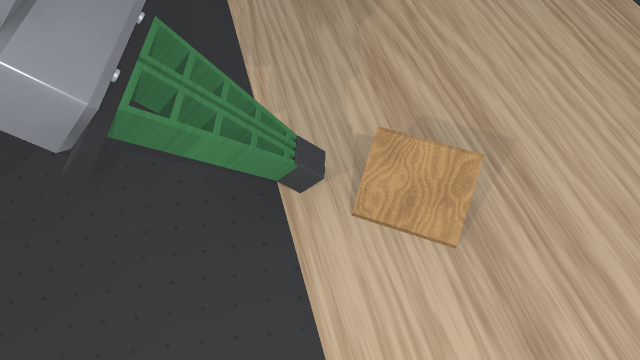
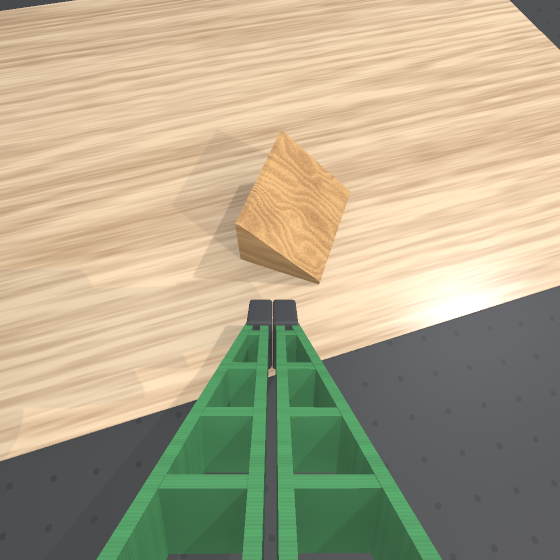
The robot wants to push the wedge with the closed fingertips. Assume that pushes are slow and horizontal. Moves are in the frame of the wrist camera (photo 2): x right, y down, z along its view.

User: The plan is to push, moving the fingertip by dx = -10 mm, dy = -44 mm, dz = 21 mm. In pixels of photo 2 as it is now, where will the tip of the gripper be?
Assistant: (251, 218)

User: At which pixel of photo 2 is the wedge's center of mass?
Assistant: (288, 210)

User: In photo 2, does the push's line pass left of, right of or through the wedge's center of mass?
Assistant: Left of it

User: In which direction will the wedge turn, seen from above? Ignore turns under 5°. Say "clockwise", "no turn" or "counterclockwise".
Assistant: clockwise
